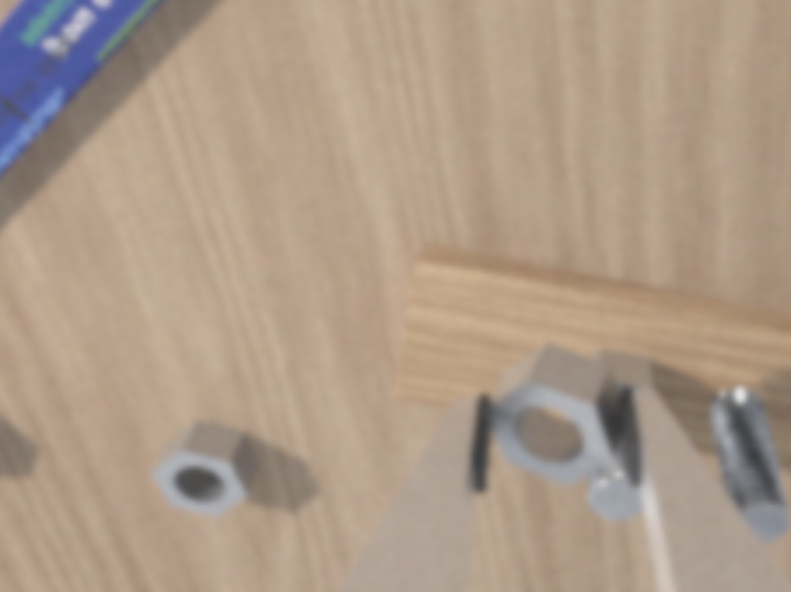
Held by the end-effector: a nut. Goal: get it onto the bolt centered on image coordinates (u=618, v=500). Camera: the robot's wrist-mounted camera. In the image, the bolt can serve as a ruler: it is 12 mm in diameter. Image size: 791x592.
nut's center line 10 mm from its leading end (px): [548, 434]
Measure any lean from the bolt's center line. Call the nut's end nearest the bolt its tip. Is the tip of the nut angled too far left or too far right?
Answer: Too far right
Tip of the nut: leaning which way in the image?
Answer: Right
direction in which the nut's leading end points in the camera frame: [0.28, -0.47, 0.84]
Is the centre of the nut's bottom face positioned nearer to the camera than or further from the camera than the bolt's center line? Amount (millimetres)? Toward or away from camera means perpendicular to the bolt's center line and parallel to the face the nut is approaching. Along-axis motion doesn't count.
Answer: nearer, 29.6 mm
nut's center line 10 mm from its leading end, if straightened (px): [564, 436]
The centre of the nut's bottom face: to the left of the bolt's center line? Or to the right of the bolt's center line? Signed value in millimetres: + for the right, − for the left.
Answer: -9.1
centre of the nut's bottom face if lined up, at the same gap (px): [618, 513]
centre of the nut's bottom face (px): [566, 393]
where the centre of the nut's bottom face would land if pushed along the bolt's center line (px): [566, 381]
